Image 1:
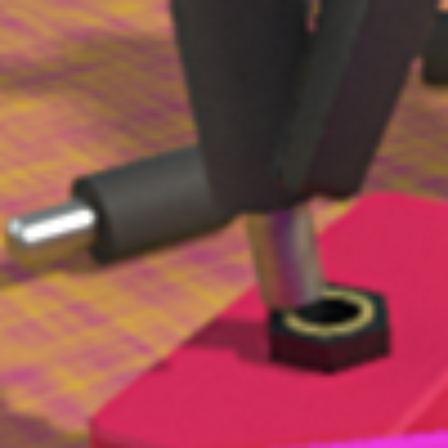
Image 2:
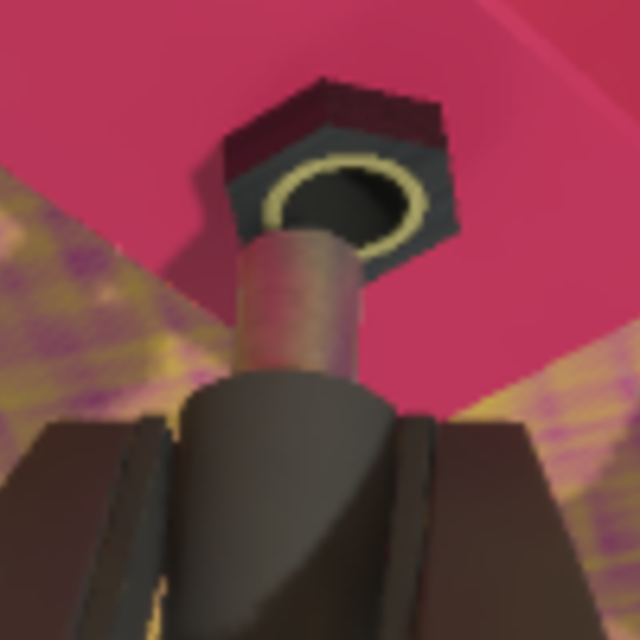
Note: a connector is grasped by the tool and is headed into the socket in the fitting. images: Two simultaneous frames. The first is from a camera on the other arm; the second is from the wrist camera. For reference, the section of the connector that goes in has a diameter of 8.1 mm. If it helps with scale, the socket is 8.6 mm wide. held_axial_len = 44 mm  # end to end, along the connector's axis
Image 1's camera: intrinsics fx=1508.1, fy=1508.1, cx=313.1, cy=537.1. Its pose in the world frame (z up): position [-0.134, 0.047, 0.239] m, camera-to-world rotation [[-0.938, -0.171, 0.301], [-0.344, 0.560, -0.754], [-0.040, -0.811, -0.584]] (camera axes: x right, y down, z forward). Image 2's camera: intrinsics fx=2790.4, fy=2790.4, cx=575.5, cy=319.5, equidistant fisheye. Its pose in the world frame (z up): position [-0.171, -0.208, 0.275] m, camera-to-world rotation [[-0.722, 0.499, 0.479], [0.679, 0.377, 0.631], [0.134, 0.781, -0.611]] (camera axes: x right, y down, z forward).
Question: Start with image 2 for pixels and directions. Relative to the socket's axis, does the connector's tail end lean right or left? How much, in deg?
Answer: 8° left

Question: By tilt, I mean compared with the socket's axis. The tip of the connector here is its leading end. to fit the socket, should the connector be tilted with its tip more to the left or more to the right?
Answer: left

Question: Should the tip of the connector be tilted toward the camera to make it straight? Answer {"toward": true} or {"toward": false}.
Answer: {"toward": false}

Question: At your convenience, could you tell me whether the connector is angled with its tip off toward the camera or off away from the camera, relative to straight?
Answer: Toward

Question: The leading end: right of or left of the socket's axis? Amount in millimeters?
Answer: 3.0 mm left

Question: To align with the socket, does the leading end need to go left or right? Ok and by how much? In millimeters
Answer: 3.0 mm right

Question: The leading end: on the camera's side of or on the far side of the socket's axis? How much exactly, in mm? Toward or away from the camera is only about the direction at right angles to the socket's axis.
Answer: 2.9 mm to the far side

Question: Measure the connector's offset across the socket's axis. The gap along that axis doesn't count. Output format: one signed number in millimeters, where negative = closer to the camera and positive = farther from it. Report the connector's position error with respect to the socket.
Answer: 2.9
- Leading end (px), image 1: (295, 303)
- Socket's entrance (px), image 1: (328, 312)
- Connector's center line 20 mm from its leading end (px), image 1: (263, 141)
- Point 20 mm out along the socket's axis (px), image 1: (322, 152)
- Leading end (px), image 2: (302, 248)
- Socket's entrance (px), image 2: (344, 209)
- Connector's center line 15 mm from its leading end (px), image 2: (290, 443)
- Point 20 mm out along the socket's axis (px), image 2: (371, 455)
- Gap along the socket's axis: 0.6 mm
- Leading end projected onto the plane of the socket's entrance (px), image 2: (301, 242)
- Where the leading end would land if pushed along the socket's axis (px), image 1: (295, 307)

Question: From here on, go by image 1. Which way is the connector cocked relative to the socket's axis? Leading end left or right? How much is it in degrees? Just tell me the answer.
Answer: 8° right

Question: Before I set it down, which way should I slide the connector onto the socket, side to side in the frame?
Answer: Right
